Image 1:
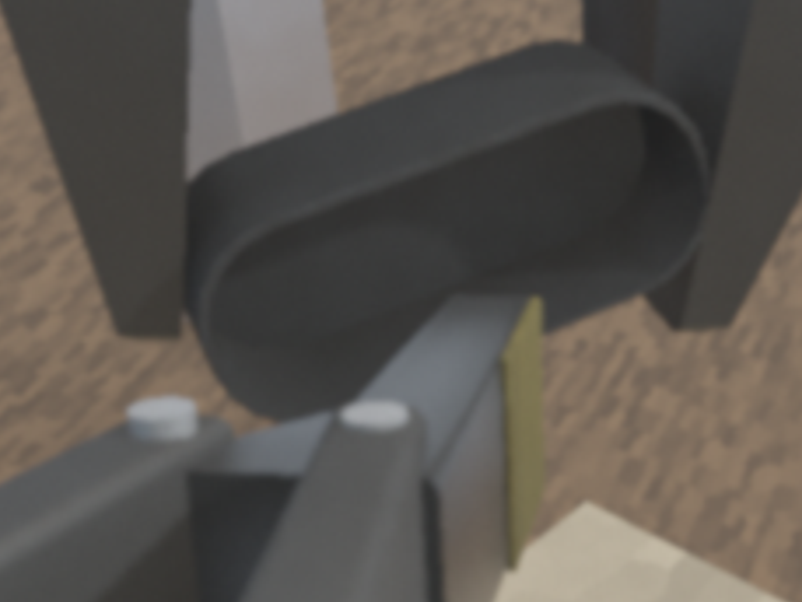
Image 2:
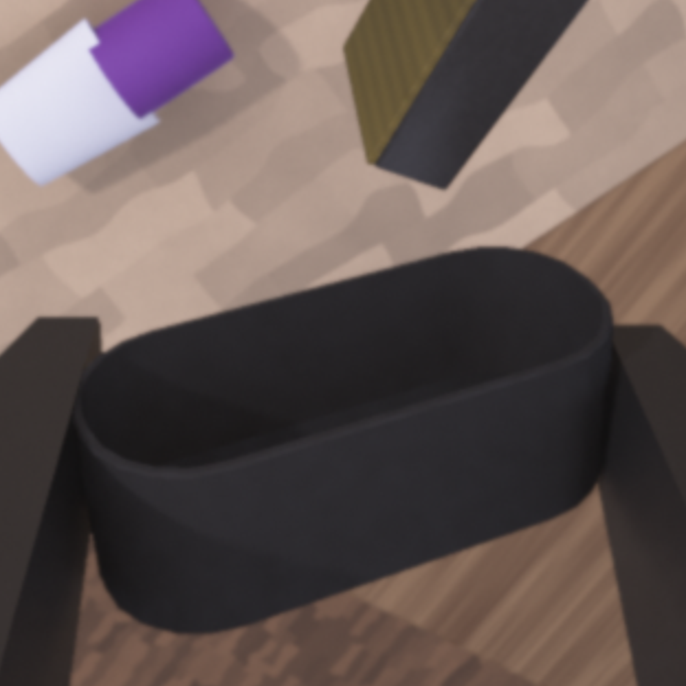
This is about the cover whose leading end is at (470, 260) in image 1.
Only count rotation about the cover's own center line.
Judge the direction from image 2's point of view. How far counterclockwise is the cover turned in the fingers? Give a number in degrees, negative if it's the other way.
+21.9

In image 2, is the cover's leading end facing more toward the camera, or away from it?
Toward
